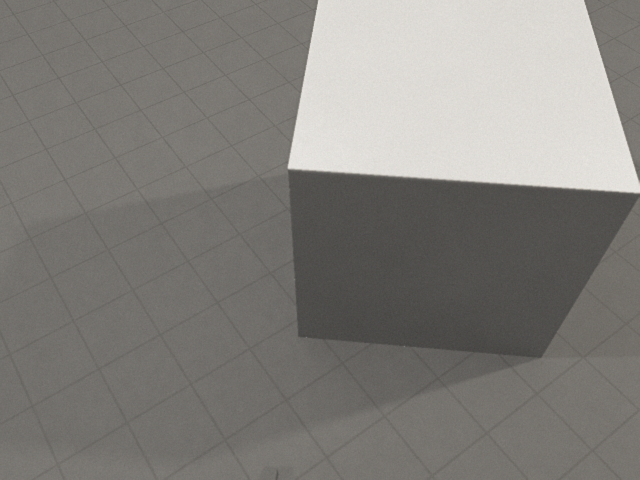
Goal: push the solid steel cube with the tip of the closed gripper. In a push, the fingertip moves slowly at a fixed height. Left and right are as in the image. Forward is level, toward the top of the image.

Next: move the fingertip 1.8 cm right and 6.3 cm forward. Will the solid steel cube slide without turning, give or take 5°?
No

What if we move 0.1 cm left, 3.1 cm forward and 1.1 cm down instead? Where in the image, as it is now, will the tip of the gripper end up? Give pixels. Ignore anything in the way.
(284, 359)
